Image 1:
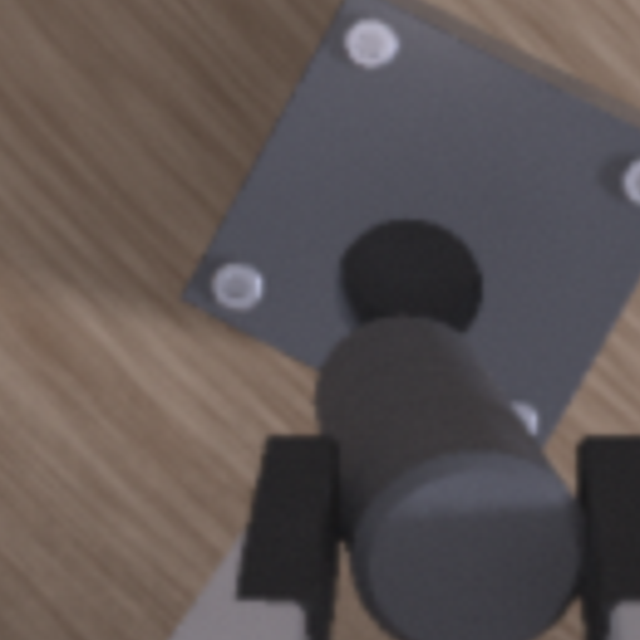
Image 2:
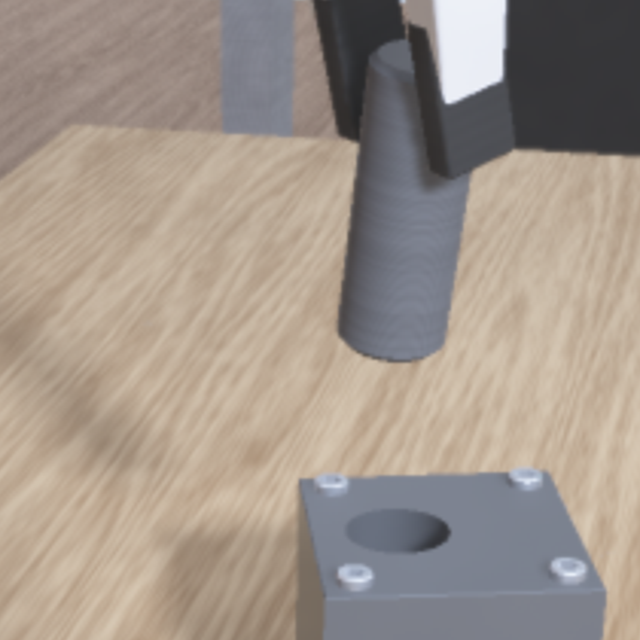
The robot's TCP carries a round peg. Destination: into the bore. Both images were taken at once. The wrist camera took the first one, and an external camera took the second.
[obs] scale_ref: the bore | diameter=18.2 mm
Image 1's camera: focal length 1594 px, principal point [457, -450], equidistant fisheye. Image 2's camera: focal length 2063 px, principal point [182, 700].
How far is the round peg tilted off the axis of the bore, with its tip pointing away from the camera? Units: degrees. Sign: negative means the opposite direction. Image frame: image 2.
7

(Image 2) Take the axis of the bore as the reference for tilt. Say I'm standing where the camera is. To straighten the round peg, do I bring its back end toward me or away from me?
Away

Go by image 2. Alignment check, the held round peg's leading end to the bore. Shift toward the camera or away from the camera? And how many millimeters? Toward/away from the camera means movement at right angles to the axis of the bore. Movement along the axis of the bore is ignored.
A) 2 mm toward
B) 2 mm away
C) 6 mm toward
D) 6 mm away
B

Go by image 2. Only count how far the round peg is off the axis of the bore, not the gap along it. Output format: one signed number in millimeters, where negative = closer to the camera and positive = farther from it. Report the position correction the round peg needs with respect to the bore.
2

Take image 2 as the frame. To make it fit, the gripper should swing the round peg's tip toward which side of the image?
Right

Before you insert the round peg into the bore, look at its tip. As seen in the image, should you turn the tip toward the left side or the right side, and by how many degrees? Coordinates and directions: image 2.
The right side, 5 degrees

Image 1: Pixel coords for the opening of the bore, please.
[408, 288]

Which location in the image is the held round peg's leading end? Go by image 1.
[401, 395]

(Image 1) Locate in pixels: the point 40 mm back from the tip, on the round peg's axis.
[460, 532]

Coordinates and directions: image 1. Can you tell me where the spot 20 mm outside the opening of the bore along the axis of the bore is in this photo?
[402, 328]

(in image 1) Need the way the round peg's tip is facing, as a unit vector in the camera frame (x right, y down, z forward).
[-0.15, 0.24, 0.96]

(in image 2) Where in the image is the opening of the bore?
[397, 530]

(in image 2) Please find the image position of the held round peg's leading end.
[389, 340]

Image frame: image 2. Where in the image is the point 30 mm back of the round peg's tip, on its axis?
[414, 165]

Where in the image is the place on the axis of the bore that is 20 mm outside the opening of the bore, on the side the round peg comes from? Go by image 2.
[401, 422]

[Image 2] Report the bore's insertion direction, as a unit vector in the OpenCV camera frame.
[0.02, 0.87, 0.50]

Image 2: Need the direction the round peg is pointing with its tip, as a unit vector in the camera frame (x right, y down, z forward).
[-0.06, 0.80, 0.60]

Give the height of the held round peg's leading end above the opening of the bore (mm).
35 mm

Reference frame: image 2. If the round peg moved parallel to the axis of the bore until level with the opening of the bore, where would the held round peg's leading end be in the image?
[382, 536]

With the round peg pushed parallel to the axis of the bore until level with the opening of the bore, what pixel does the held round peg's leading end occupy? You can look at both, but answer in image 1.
[411, 314]
